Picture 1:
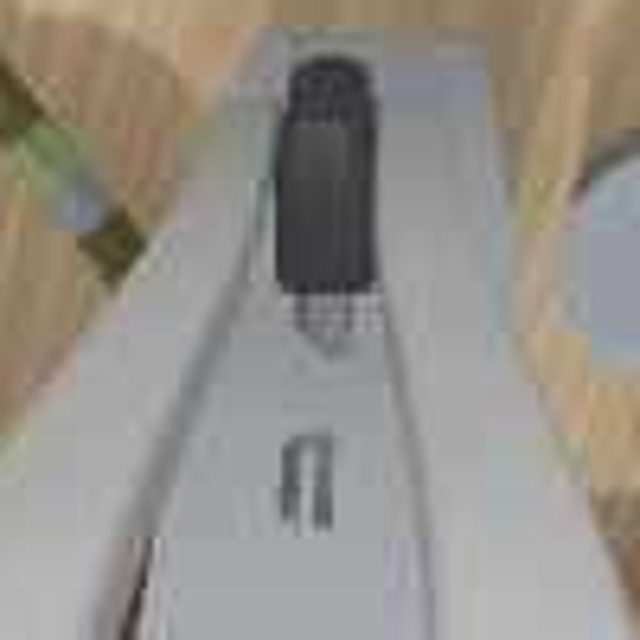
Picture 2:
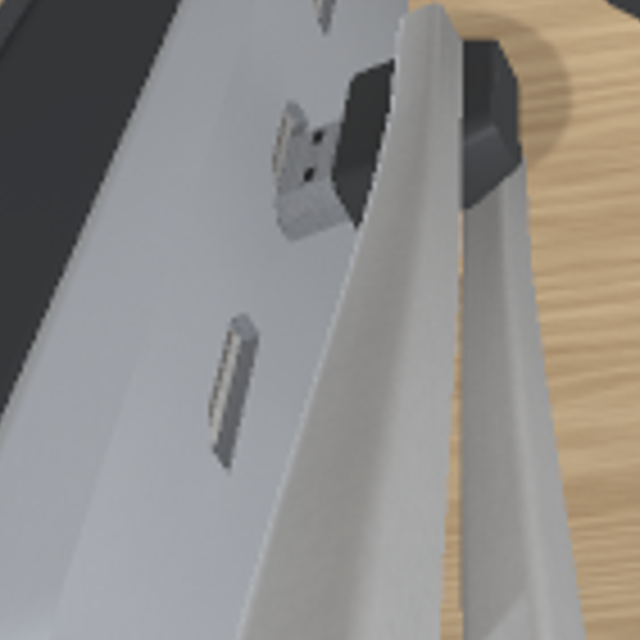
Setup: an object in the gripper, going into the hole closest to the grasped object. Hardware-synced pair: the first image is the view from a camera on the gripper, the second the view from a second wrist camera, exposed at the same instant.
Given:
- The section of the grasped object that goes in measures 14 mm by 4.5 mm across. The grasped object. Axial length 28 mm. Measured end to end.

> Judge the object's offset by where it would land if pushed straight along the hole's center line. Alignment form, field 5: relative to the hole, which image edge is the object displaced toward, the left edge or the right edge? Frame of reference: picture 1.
Right edge

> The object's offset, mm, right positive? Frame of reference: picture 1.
1.4 mm

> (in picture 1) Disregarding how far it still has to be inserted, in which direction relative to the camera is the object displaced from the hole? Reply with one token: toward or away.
toward

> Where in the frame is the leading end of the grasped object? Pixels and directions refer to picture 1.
(331, 322)

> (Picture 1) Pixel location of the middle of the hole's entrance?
(318, 302)

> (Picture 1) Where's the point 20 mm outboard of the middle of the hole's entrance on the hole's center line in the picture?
(314, 139)

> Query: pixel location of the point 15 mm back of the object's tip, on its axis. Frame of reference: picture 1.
(329, 199)

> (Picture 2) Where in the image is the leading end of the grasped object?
(290, 182)

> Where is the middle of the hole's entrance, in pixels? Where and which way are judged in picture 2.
(289, 146)

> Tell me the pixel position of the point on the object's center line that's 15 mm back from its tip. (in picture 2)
(406, 138)

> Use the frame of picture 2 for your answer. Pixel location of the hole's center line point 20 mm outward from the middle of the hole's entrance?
(440, 88)

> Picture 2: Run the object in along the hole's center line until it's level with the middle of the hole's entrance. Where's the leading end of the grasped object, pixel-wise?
(289, 183)

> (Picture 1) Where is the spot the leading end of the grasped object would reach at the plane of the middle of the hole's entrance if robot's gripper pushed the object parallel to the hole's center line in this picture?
(331, 323)
